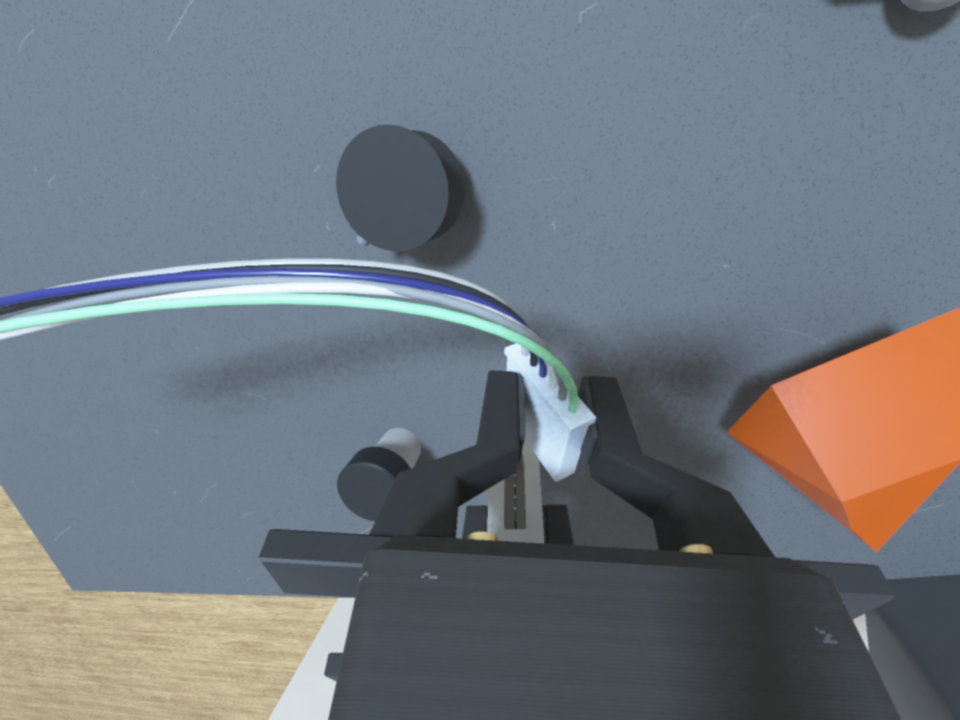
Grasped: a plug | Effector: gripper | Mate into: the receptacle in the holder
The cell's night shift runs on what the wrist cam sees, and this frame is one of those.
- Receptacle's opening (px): (514,488)
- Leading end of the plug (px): (537,439)
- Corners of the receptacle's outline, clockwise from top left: (504,453), (523,453), (526,529), (504,529)
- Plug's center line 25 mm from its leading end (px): (546,384)
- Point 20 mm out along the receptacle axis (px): (511,453)
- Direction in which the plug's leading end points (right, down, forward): [0.00, 0.68, 0.73]
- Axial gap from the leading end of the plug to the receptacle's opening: 27.0 mm
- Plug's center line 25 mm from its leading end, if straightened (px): (536,379)
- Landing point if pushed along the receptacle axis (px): (537,488)

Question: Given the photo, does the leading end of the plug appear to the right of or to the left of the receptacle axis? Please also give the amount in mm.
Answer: Right, 7.7 mm

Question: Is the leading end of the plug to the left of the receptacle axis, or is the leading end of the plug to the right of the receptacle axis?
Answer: Right

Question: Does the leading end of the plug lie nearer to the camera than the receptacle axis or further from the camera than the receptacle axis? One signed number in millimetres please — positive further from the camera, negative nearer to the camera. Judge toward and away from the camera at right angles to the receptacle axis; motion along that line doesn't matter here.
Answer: -0.1

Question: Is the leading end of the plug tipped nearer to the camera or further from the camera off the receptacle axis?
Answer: Further

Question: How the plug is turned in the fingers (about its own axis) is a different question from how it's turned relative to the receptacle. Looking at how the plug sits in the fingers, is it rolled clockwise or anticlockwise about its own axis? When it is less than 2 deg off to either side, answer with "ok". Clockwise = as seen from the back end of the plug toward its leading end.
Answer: Anticlockwise

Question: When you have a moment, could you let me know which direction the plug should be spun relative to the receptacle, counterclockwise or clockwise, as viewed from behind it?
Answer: Clockwise

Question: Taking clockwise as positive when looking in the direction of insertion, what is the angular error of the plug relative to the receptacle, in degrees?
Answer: -31°

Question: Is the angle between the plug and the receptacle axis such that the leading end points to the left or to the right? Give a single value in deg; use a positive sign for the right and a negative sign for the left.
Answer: -6

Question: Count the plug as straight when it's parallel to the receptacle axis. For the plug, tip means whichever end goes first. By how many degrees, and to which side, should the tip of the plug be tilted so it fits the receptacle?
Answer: 6° to the right
